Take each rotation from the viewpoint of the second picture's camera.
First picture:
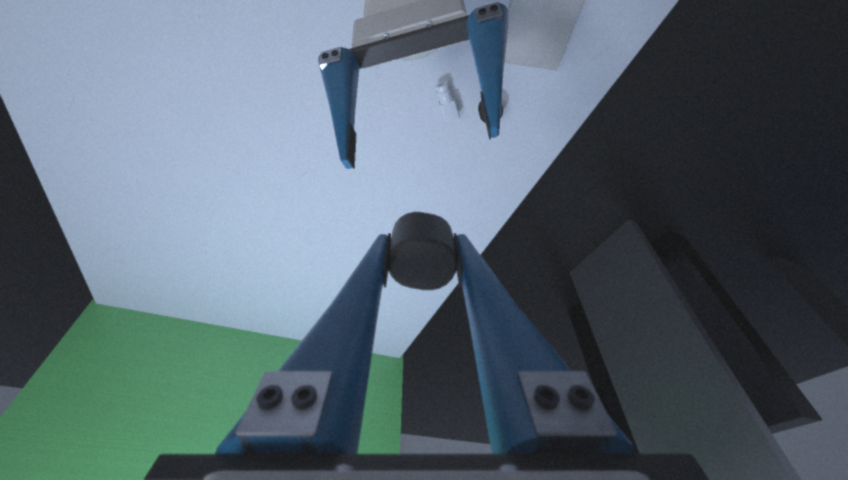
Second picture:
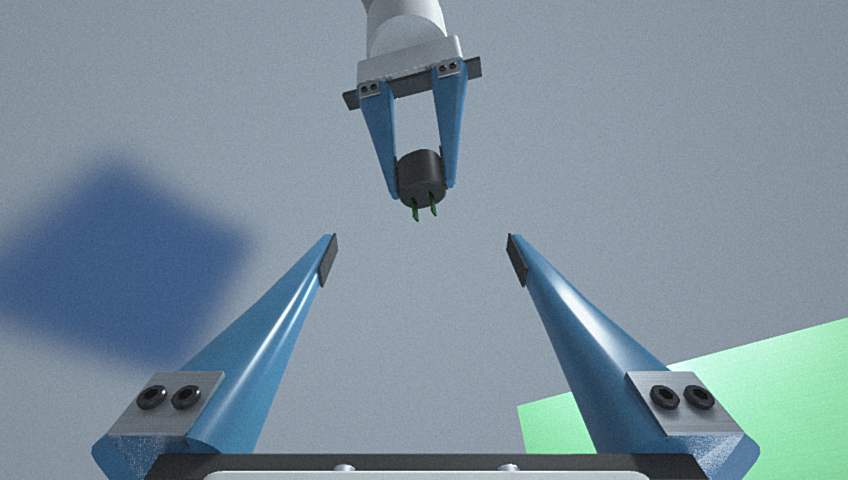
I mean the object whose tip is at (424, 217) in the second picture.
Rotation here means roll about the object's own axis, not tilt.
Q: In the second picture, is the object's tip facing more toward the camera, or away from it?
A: Toward

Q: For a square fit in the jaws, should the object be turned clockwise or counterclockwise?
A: Clockwise

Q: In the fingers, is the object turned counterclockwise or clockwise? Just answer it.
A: Counterclockwise
